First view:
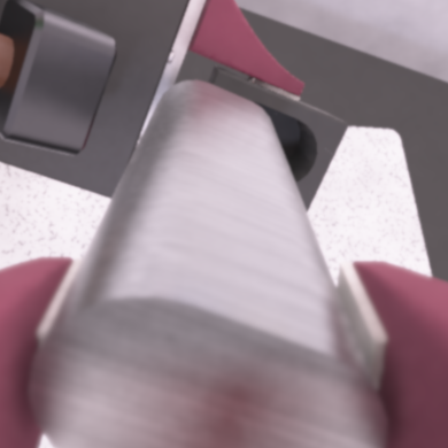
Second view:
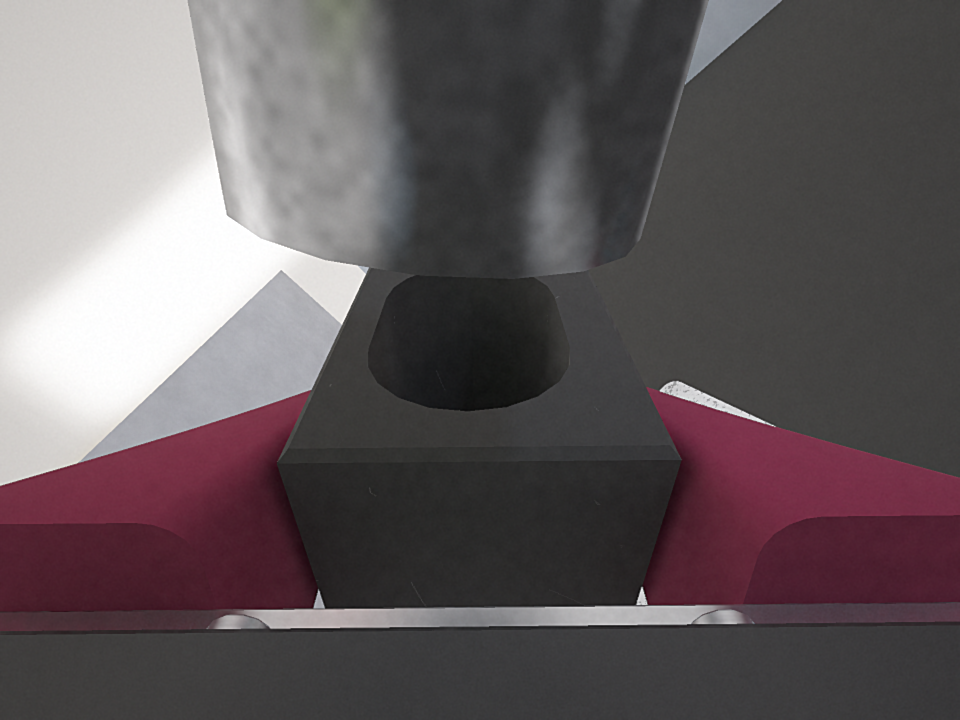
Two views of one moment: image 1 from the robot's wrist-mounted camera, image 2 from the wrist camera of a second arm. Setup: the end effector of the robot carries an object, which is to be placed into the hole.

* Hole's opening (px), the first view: (264, 144)
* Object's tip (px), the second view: (447, 176)
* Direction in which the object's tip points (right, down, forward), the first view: [0.01, -0.40, 0.92]
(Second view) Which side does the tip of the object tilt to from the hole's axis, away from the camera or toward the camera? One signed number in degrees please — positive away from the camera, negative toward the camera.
-1
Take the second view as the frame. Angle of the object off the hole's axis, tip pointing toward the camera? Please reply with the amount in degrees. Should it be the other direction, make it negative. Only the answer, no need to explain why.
+1
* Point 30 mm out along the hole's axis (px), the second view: (465, 79)
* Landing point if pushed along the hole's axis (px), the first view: (213, 120)
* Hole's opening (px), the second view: (469, 320)
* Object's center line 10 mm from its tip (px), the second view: (457, 22)
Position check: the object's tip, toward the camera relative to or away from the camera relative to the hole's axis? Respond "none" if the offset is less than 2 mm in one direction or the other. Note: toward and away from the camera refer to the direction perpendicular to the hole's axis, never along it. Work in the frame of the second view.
Toward
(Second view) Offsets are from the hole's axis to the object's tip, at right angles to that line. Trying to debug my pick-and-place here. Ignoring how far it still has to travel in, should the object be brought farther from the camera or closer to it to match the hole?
Farther
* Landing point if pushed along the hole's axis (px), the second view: (457, 416)
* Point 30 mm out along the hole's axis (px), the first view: (274, 160)
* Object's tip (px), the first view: (214, 129)
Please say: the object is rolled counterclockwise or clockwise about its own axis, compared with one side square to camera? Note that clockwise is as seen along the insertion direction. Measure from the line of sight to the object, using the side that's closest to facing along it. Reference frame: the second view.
Clockwise
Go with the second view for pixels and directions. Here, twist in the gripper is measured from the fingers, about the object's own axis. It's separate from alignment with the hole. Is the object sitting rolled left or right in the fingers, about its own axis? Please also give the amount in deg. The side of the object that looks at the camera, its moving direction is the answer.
Left, 23°
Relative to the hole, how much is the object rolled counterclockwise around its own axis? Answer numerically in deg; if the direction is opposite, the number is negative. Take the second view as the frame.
-1
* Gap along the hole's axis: 24.7 mm
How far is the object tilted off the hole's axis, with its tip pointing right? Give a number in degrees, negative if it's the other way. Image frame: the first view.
+1
